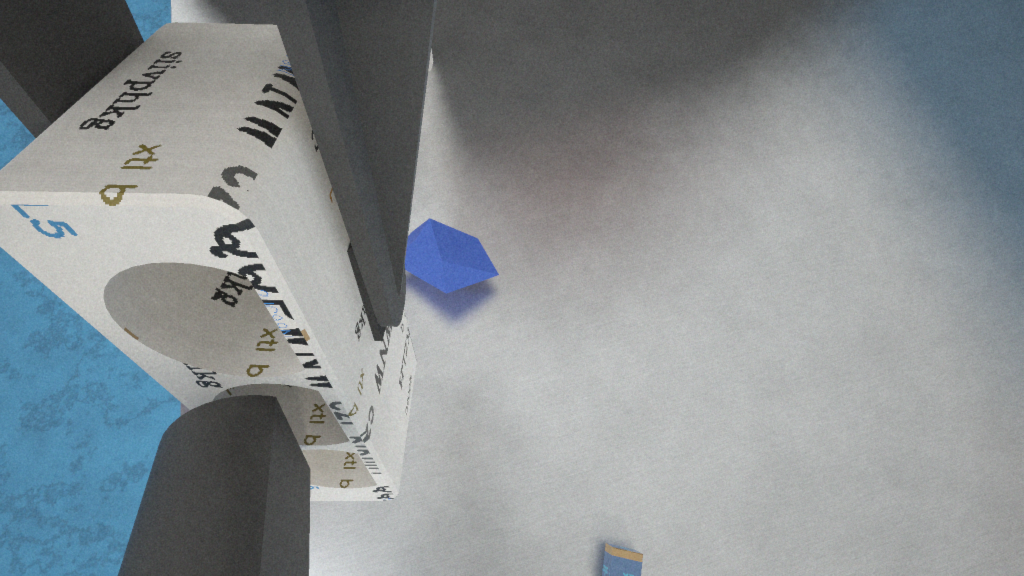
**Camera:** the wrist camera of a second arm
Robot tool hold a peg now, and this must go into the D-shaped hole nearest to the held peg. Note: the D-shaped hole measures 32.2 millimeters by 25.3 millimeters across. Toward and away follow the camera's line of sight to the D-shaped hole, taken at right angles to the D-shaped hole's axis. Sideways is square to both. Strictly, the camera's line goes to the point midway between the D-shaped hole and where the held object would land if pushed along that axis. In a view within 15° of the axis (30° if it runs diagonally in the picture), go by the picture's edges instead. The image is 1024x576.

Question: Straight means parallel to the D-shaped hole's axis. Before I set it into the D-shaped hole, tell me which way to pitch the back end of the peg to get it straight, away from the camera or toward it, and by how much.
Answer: Away from the camera by 20°
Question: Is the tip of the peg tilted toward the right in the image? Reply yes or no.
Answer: no
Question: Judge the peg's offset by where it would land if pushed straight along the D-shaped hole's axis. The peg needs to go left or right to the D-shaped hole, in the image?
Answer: Right
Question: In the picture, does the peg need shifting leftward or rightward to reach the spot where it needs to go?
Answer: It needs shifting rightward.
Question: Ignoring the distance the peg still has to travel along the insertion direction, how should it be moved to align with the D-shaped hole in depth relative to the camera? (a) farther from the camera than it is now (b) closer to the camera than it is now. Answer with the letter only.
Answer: b
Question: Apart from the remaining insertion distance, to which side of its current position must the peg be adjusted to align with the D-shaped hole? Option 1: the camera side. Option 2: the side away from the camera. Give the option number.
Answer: 1
